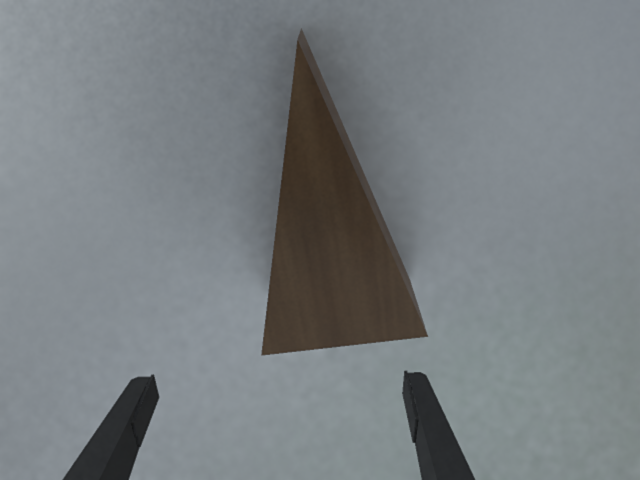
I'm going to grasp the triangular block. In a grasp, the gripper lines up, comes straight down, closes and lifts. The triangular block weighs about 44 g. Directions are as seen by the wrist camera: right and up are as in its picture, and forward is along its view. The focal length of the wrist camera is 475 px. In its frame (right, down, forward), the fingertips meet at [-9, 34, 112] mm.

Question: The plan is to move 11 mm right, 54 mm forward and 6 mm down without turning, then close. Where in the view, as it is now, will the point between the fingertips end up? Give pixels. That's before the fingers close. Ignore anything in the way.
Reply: [323, 353]

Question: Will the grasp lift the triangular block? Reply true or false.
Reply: false

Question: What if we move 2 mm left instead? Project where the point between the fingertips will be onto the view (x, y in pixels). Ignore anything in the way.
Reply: [270, 383]
